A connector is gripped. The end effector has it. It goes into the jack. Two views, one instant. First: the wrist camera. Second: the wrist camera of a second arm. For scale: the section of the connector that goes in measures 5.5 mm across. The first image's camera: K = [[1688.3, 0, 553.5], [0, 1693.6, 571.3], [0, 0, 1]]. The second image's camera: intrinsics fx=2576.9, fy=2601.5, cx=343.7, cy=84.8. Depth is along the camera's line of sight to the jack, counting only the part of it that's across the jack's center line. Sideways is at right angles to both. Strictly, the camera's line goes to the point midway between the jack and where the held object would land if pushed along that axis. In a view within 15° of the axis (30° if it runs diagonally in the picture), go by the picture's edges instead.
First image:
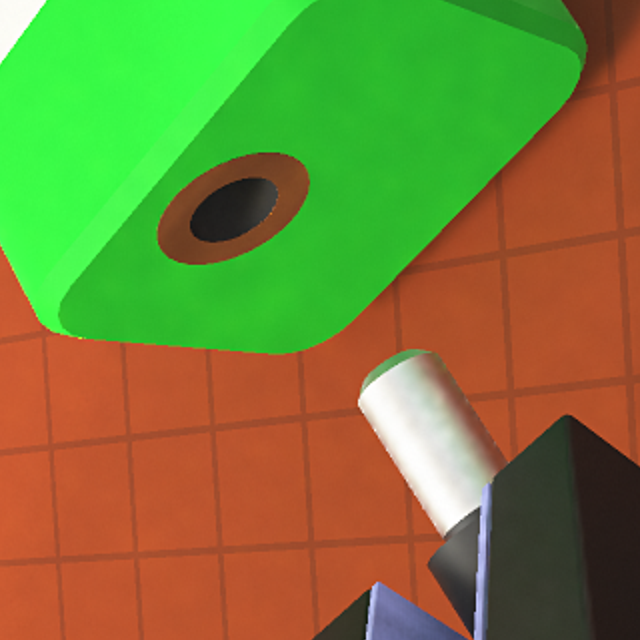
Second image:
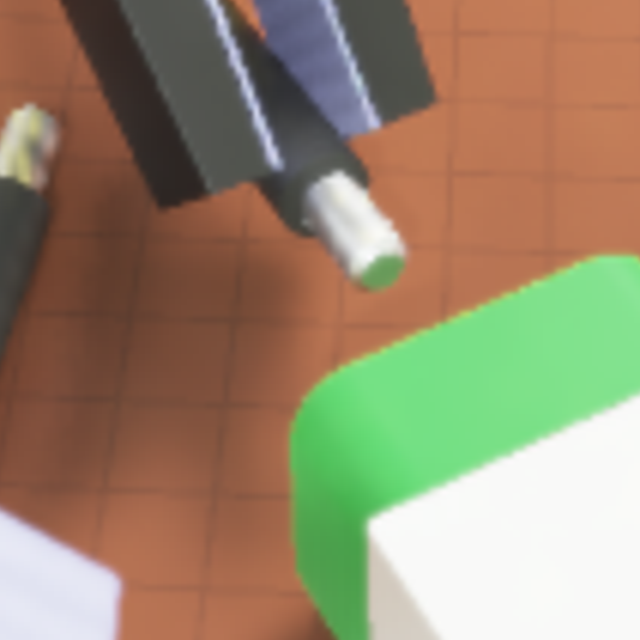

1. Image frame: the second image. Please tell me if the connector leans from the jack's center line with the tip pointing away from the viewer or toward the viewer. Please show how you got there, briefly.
Tip at (383, 271)
20 mm back along its center line: (280, 138)
If it were straight, that would be at (272, 118)
The difference has a component of 19.6 px away from the viewer
At about 7.09 px/mm, that's 19.6 / 7.09 = 2.8 mm
Its tail end leans asin(2.8 / 20) = 8° that way, so its tip points toward the viewer
Answer: toward
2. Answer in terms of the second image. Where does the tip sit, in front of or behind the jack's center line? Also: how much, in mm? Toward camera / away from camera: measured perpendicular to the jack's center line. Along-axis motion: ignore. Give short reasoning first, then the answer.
The second image: tip at (383, 271), jack at (494, 356)
The first image: tip at (391, 368), jack at (234, 209)
Let g be the gap along the axis, d the offset away from the second image's camera, and s the offset to the right in the second image
s ≈ -3.2 mm
In the second image it looks 11.1 mm out along the axis: 0.85 g - 0.52 d = 11.1
In the first image it looks 12.0 mm out along the axis: 0.85 g + 0.51 d + 0.1 s = 12.0
Solving: g = 13.8 mm, d = 1.2 mm
Answer: behind, 1.2 mm
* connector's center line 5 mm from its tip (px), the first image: (436, 439)
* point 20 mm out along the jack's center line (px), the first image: (388, 483)
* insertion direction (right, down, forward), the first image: [-0.49, -0.83, 0.28]
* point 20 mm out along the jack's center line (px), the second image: (372, 191)
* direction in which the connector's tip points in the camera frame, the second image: [0.44, 0.53, -0.72]
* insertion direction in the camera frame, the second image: [0.48, 0.62, -0.62]
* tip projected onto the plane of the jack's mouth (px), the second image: (466, 387)
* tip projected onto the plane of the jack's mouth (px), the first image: (286, 187)
